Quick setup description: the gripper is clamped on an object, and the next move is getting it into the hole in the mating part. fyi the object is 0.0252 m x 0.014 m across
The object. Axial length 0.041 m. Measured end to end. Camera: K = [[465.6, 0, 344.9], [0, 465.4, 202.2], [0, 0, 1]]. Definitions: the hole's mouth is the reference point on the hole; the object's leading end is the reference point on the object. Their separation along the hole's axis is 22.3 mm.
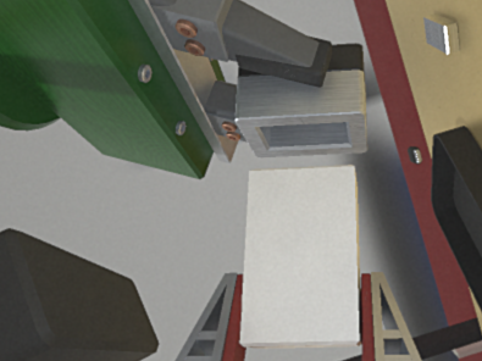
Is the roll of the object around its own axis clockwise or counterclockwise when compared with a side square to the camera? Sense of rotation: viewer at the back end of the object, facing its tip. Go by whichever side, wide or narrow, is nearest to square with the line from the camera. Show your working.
Across its tip, its midline runs from (259, 179) to (353, 174)
Square to the camera, that would run from (258, 176) to (352, 177)
So it's rolled about 9° counterclockwise
=> counterclockwise

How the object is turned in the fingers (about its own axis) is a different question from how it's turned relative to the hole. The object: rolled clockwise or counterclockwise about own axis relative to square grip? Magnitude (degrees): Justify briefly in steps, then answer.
Across its tip, its midline runs from (259, 179) to (353, 174)
Square in the fingers, that would run from (258, 177) to (353, 176)
So it's rolled about 4° counterclockwise
=> counterclockwise, 4°

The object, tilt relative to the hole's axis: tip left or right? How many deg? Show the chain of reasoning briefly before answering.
Tip at (305, 177)
30 mm back along its center line: (304, 297)
If it were straight, that would be at (304, 297)
The difference has a component of 0.1 px left
At about 4.35 px/mm, that's 0.1 / 4.35 = 0.0 mm
Its back end leans asin(0.0 / 30) = 0° that way
=> 0°

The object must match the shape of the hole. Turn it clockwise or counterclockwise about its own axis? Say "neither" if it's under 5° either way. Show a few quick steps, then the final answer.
Across its tip, its midline runs from (259, 179) to (353, 174)
Matched to the hole, that would run from (259, 179) to (353, 174)
So it's rolled about 0°
=> neither

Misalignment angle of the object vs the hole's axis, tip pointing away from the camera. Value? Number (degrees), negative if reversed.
0

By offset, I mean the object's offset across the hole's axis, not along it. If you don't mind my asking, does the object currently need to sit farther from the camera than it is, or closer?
farther

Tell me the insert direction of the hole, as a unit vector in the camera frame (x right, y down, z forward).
[-0.02, -0.94, 0.33]

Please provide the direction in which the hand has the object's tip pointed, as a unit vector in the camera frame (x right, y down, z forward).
[-0.02, -0.94, 0.33]

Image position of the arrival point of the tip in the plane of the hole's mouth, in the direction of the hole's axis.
(306, 100)
